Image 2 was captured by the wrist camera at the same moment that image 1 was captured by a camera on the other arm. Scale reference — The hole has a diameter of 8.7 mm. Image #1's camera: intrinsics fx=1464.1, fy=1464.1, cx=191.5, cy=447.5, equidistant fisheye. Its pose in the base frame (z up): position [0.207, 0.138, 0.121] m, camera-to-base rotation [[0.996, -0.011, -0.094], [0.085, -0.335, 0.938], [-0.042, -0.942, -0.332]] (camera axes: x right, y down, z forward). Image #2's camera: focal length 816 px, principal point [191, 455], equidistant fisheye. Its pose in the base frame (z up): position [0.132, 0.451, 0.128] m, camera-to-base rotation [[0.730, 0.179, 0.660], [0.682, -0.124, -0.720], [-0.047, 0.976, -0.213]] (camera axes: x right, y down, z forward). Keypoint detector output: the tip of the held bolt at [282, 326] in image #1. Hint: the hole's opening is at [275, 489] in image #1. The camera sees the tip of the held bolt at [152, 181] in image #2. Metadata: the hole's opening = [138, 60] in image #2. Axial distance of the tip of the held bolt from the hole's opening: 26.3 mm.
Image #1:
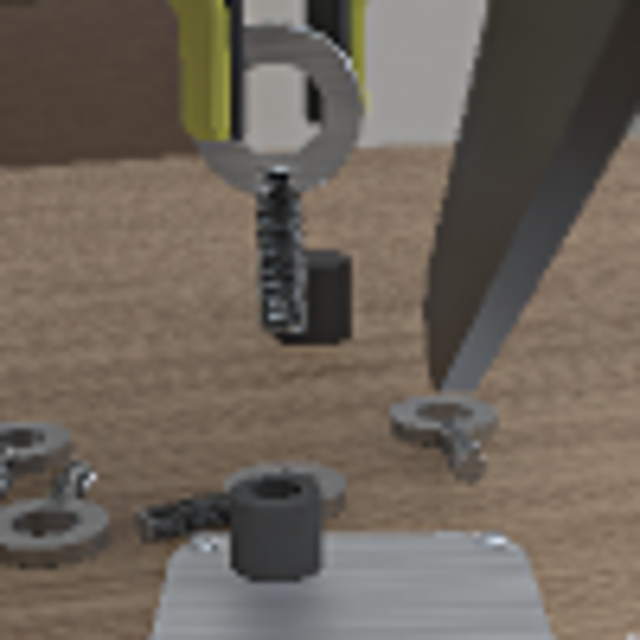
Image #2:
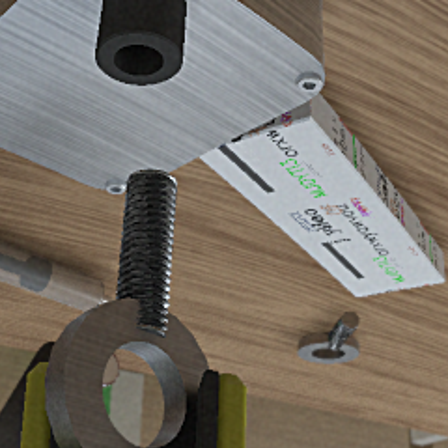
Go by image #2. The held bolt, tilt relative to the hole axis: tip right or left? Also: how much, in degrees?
0°
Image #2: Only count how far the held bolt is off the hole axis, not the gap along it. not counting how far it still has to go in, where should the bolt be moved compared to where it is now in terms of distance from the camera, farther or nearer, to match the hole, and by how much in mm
farther, 2.5 mm
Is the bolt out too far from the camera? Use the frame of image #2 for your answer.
No
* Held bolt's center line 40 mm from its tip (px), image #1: [274, 77]
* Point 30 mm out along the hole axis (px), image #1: [270, 311]
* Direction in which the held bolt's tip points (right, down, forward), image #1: [0.05, 0.94, 0.34]
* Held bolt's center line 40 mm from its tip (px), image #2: [132, 432]
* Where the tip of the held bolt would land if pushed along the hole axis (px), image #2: [162, 53]
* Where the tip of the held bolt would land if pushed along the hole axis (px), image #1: [286, 479]
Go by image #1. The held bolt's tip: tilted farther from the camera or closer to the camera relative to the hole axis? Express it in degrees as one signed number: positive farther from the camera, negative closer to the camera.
0
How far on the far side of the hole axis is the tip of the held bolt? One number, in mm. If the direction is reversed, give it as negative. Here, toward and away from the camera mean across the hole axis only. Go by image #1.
+4.4
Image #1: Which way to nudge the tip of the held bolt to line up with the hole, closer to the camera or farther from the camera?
Closer
